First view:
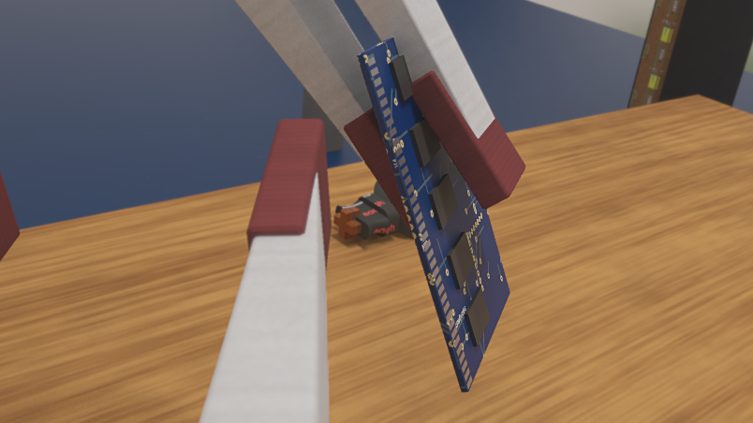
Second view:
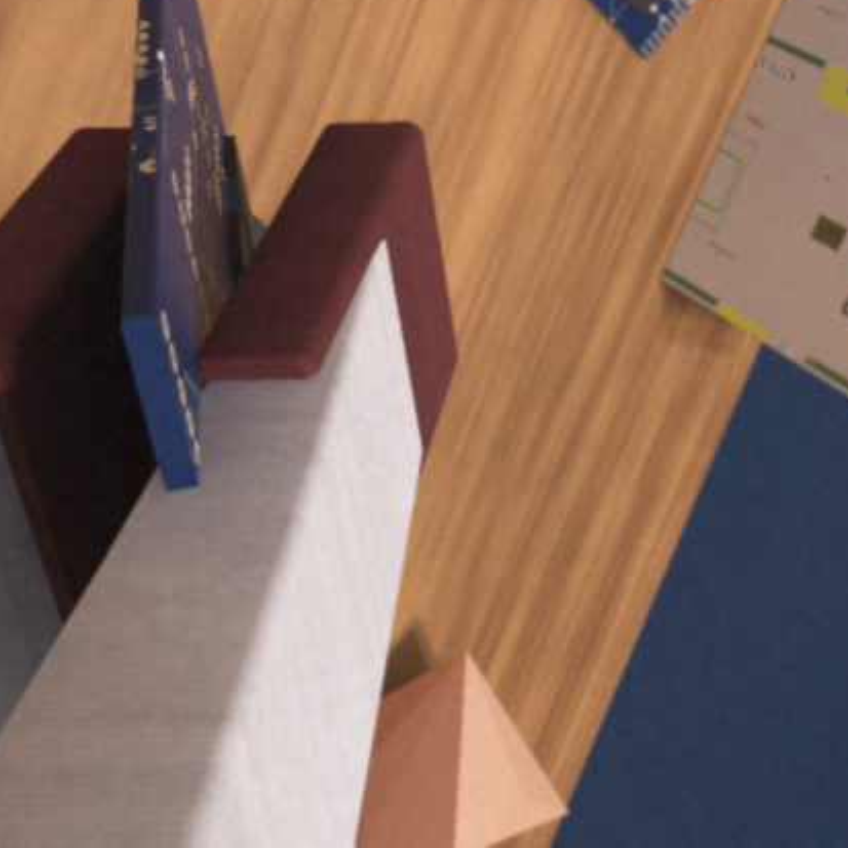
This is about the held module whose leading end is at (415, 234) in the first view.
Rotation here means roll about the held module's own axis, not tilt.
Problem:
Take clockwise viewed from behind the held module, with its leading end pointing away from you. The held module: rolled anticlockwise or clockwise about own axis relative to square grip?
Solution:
Anticlockwise

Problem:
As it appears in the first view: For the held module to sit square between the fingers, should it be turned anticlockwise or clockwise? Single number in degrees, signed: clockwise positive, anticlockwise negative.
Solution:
-17
